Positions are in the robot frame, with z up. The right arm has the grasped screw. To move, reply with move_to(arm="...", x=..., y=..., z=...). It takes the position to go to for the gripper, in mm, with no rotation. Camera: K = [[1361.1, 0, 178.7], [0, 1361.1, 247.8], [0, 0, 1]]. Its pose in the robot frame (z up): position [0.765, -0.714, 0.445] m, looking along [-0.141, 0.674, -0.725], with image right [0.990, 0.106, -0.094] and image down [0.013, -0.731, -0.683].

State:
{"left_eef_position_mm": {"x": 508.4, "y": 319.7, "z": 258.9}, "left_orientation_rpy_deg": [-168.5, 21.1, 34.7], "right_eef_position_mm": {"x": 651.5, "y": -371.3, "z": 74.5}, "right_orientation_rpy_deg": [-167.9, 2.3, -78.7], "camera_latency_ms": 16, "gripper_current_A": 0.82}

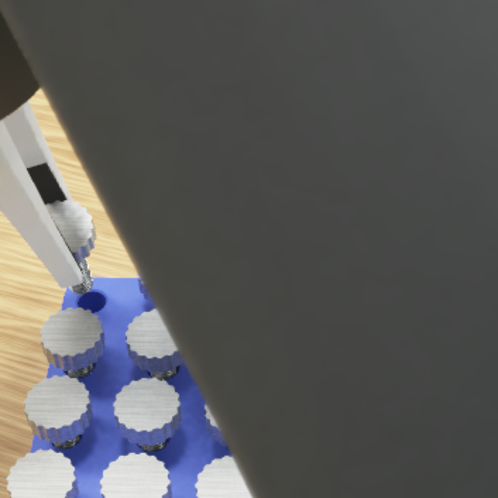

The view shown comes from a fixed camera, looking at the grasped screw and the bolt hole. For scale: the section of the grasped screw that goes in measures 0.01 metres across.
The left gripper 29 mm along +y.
move_to(arm="left", x=508.4, y=348.7, z=258.9)

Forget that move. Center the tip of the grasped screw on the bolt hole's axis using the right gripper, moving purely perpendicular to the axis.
move_to(arm="right", x=654.9, y=-373.4, z=74.5)

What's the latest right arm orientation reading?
[-167.9, 2.3, -78.7]
